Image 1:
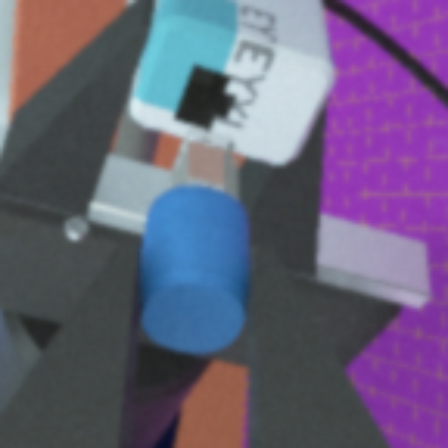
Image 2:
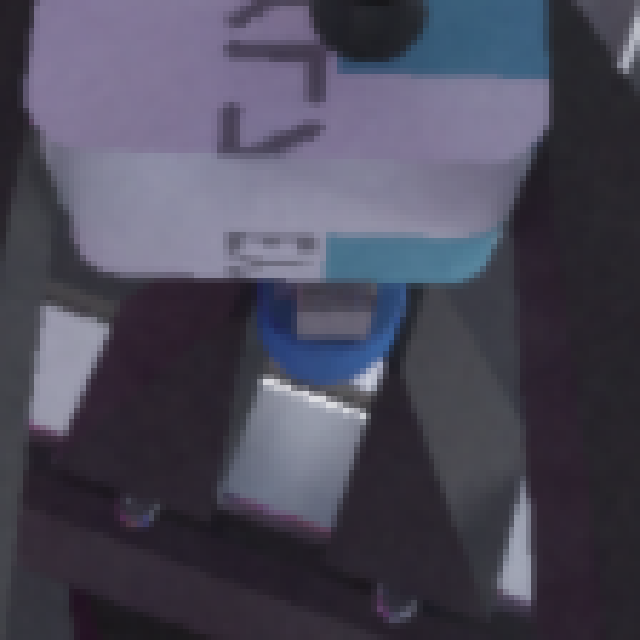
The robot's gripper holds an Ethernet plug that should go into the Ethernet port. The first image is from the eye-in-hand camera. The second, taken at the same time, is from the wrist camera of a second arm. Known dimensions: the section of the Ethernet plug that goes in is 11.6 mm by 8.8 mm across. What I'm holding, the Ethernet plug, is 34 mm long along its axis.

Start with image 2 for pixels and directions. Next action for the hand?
It's lined up and straight, so guide it straight in.
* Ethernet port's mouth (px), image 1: [201, 98]
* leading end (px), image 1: [198, 159]
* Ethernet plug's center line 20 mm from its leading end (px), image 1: [195, 245]
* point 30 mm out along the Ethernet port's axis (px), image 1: [196, 210]
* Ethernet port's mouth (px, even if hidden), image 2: [348, 161]
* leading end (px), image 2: [340, 230]
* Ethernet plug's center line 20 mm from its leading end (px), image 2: [330, 291]
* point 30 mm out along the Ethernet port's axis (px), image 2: [333, 269]
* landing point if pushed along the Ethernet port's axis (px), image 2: [349, 161]
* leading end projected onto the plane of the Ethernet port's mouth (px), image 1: [201, 97]
